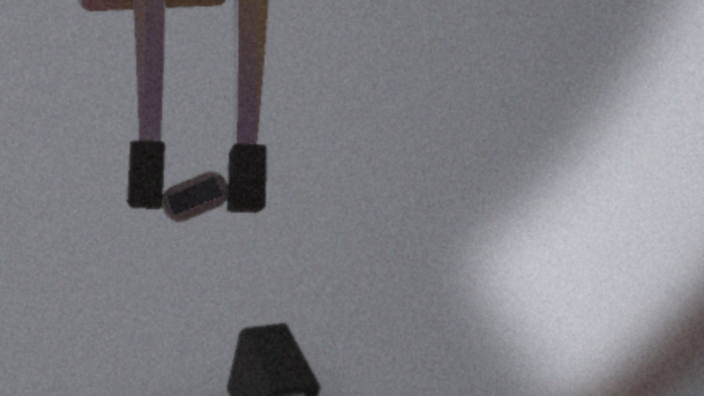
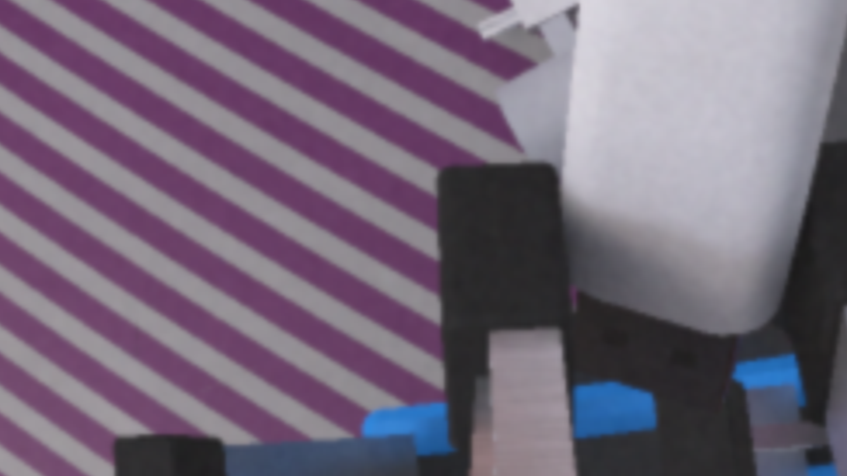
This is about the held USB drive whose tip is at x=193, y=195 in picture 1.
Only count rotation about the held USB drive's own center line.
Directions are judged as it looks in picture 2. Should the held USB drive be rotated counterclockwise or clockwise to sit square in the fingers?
Counterclockwise
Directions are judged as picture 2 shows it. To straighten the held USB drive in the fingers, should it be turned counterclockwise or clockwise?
Counterclockwise
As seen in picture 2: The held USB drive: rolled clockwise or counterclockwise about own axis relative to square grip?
Clockwise
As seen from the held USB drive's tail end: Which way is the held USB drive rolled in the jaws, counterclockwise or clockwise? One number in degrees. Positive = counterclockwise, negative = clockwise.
-25
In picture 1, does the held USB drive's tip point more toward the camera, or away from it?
Toward
